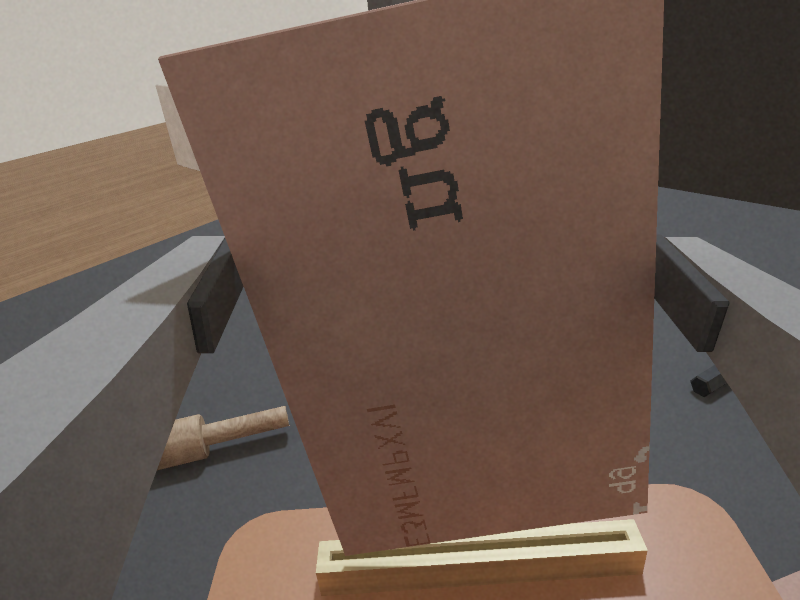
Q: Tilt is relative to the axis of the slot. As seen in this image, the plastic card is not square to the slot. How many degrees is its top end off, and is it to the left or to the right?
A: 6 degrees, to the left
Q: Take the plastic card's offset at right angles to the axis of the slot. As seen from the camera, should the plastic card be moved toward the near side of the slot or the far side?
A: far
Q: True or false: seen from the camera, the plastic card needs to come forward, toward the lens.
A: False
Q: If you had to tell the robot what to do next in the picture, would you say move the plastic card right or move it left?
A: I'd say move it left.
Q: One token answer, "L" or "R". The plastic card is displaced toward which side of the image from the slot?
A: R
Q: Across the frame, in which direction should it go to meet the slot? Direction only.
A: left
